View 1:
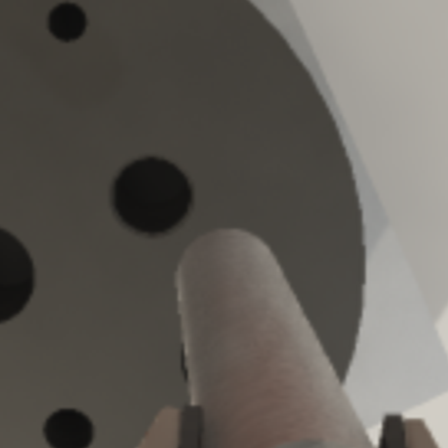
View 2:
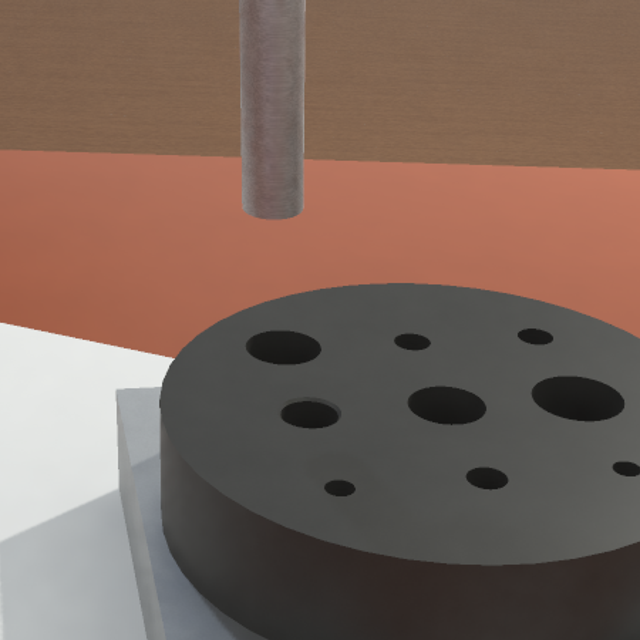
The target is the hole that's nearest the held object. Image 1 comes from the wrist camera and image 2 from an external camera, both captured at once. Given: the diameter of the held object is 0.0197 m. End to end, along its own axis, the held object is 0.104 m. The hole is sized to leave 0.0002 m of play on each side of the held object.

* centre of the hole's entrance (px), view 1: (151, 196)
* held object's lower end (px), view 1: (227, 278)
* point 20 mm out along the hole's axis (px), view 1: (150, 213)
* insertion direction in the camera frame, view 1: [-0.08, -0.18, 0.98]
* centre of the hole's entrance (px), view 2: (309, 412)
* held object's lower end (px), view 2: (272, 207)
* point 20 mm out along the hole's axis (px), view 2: (312, 361)
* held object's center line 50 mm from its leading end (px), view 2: (272, 52)
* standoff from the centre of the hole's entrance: 73 mm
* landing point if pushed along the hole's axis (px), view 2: (266, 404)
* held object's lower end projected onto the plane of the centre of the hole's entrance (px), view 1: (212, 199)
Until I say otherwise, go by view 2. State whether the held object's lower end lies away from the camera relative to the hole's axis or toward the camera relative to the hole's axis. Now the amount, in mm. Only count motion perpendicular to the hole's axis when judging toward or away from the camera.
away, 4 mm
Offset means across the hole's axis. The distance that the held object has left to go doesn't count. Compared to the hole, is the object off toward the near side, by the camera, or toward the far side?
Toward the far side, 4 mm.
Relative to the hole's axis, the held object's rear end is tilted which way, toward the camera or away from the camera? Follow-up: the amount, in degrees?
toward, 2°
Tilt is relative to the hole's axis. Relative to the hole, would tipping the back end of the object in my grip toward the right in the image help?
Yes
